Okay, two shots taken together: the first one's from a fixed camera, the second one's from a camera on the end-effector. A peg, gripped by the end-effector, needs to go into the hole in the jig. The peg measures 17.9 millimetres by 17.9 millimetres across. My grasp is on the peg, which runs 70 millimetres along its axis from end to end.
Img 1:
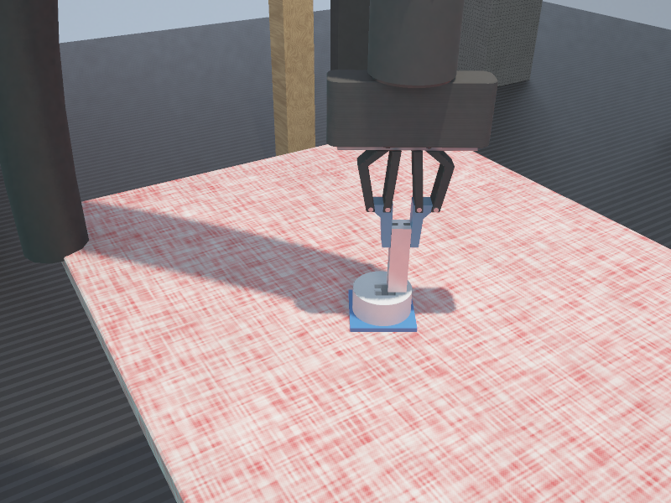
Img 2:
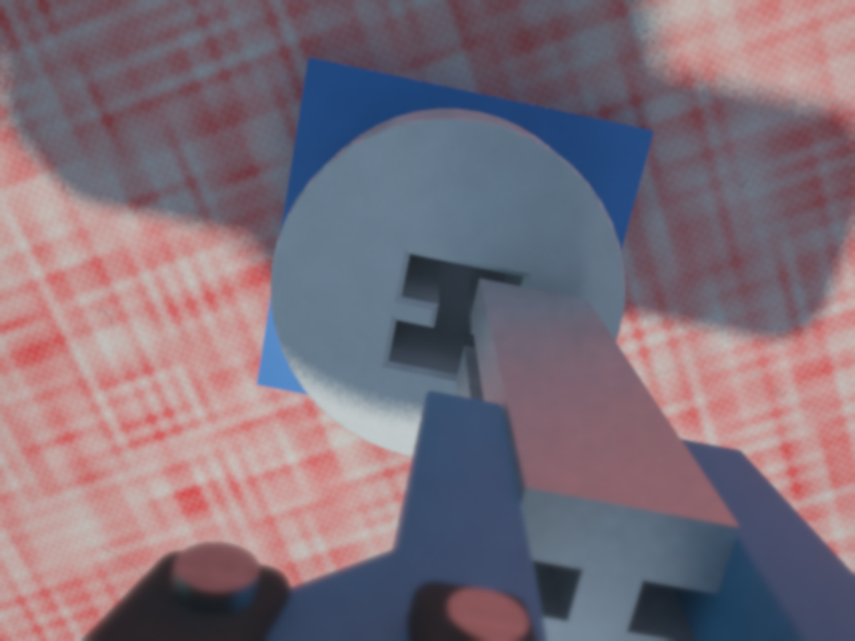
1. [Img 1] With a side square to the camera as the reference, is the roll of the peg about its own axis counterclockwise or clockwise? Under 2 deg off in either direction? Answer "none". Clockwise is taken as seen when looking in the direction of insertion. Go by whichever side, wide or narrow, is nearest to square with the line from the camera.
counterclockwise
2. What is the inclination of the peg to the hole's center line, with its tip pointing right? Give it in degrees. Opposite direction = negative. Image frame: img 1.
0
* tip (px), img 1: (396, 287)
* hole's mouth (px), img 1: (384, 289)
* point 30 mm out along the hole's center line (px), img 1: (386, 263)
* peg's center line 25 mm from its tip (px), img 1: (397, 265)
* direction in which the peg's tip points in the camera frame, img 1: [-0.01, 0.85, 0.52]
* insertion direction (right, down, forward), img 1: [0.00, 0.85, 0.53]
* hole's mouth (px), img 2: (454, 321)
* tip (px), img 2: (521, 341)
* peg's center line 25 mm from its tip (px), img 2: (540, 399)
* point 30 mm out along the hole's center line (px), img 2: (458, 388)
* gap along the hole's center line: 3 mm
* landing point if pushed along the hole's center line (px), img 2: (519, 336)
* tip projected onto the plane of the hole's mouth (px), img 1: (396, 289)
